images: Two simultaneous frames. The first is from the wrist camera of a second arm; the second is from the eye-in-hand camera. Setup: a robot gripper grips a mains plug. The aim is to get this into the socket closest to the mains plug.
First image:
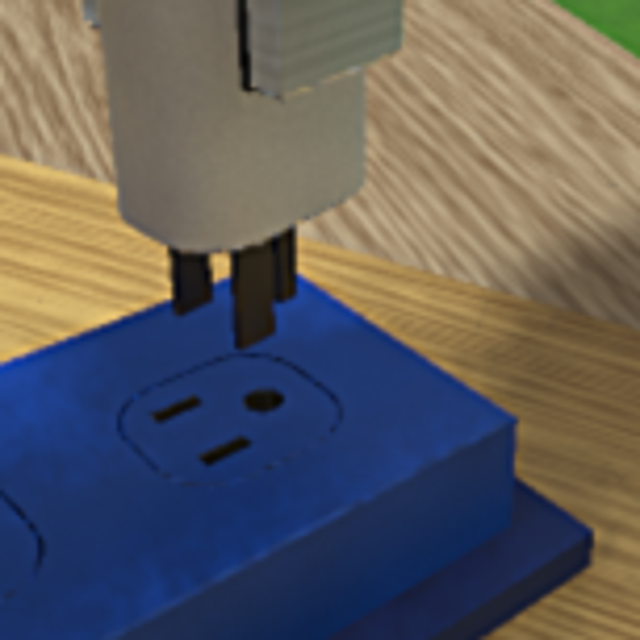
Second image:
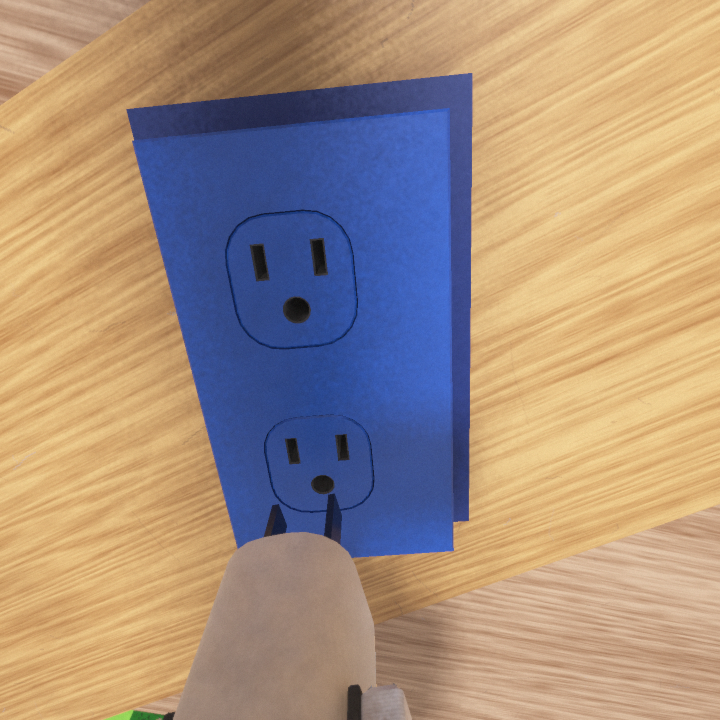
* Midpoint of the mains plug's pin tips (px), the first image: (251, 311)
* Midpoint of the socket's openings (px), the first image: (230, 415)
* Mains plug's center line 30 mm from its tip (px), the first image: (242, 118)
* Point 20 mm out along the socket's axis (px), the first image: (222, 300)
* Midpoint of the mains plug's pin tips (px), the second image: (313, 526)
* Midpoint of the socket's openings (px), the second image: (320, 466)
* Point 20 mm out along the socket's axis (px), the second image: (311, 522)
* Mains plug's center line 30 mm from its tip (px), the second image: (294, 665)
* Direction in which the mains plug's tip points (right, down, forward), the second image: [0.00, -0.38, 0.92]
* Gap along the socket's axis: 16.7 mm
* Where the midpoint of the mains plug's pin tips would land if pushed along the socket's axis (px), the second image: (320, 479)
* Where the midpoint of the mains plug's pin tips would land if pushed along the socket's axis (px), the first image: (256, 405)
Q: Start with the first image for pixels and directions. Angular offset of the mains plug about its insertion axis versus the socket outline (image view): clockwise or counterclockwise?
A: counterclockwise
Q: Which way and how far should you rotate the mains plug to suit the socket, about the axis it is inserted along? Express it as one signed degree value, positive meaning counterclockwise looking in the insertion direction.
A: -8°
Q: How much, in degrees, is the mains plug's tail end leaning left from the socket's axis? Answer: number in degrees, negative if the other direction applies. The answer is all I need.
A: 0
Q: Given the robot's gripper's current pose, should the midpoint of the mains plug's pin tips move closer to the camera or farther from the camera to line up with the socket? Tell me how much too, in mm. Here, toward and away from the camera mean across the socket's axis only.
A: Closer, 1.9 mm
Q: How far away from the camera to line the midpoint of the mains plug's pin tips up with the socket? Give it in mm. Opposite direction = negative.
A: -1.9
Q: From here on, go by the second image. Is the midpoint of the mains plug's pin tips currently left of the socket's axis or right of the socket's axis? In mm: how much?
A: Right, 0.6 mm
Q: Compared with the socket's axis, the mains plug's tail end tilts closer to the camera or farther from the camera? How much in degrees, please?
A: 0°
